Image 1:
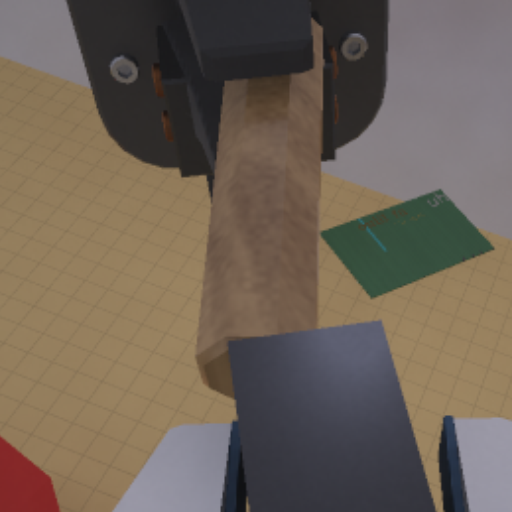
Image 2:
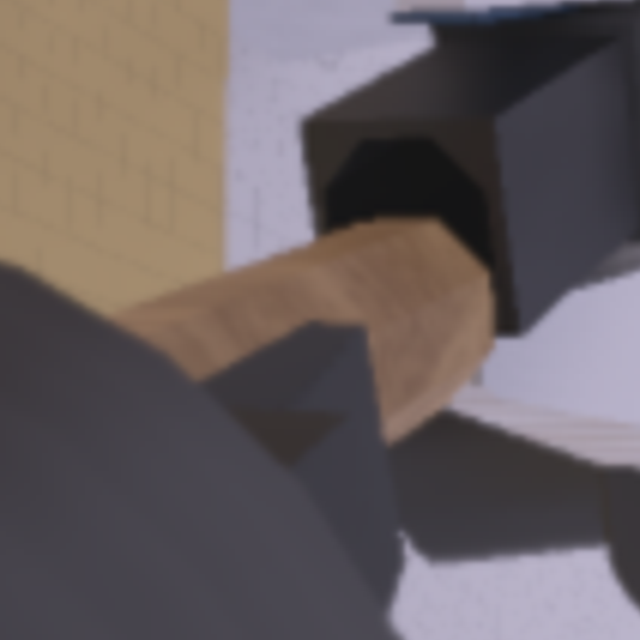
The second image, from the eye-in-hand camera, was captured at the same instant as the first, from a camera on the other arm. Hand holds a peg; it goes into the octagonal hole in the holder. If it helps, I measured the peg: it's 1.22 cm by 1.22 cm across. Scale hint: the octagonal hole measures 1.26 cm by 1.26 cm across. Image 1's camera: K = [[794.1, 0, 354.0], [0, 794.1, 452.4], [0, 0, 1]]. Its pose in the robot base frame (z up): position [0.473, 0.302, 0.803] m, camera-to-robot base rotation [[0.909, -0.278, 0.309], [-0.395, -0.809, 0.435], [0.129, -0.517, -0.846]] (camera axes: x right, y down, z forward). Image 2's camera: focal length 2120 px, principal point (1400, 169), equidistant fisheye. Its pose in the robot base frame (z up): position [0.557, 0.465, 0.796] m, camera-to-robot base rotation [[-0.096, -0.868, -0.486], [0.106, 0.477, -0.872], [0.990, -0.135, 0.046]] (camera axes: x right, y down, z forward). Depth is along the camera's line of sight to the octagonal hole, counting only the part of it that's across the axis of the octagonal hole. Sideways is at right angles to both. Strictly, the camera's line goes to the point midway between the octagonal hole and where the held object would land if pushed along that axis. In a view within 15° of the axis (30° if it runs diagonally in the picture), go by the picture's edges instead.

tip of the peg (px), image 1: (256, 377)
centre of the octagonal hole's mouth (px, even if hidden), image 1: (308, 380)
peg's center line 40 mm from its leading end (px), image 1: (273, 113)
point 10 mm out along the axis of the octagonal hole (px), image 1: (295, 313)
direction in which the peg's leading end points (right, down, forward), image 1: [0.00, 0.89, -0.46]
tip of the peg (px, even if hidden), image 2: (410, 311)
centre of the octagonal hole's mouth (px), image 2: (407, 229)
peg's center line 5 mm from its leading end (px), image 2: (386, 323)
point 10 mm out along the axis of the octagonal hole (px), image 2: (341, 277)
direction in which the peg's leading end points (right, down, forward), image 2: [-0.13, -0.09, 0.99]
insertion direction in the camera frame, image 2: [0.00, -0.27, 0.96]
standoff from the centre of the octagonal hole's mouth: 1.4 mm
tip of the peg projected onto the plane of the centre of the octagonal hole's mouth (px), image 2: (419, 304)
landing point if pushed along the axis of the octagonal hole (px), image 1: (258, 387)
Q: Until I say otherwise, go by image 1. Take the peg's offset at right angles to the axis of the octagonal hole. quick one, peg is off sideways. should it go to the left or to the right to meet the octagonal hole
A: to the right
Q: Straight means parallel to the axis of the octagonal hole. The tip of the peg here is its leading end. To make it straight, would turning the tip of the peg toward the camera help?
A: Yes
